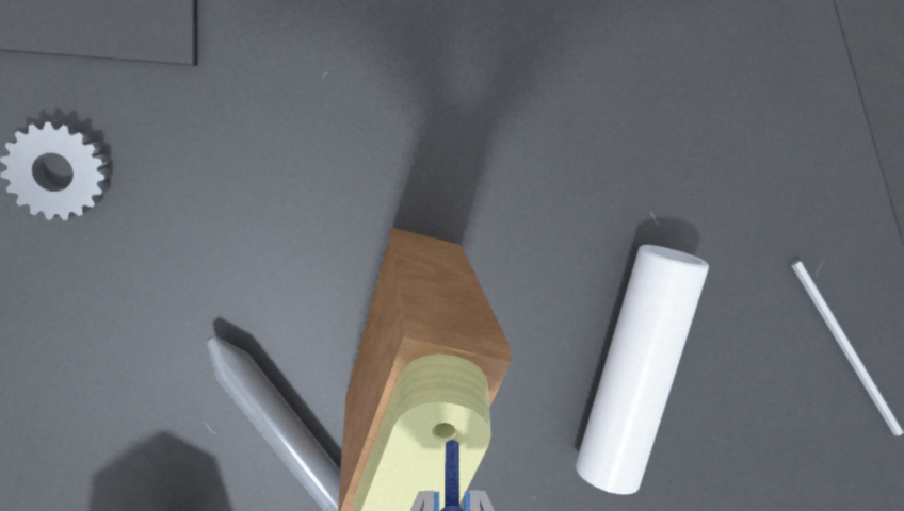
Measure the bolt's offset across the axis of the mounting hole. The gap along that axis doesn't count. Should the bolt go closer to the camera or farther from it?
Closer
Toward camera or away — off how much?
4 mm away from the camera.
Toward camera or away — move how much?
4 mm toward the camera.
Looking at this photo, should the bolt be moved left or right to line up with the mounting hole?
It should be moved left.
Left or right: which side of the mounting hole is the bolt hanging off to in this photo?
right
